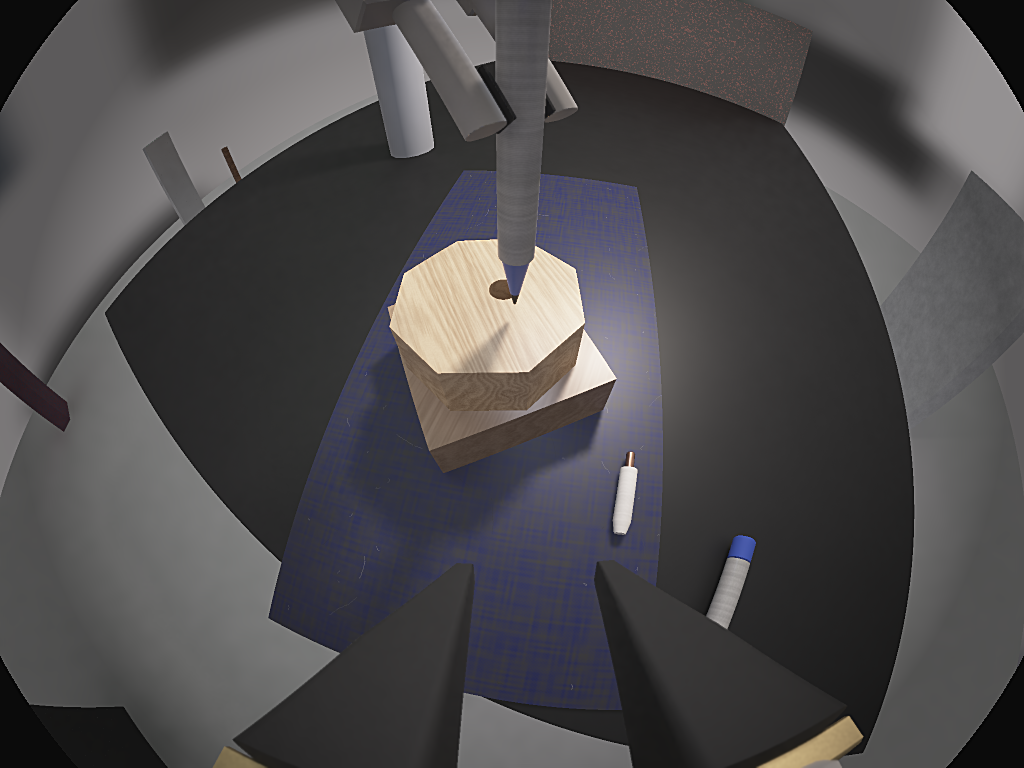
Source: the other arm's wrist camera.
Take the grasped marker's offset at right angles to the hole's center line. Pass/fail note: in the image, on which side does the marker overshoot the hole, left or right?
Right
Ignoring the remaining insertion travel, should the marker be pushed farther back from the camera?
Yes.
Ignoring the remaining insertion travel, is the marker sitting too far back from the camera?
No.
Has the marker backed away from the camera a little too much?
No
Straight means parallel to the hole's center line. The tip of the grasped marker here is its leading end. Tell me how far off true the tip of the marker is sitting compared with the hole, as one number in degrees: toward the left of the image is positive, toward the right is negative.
2°
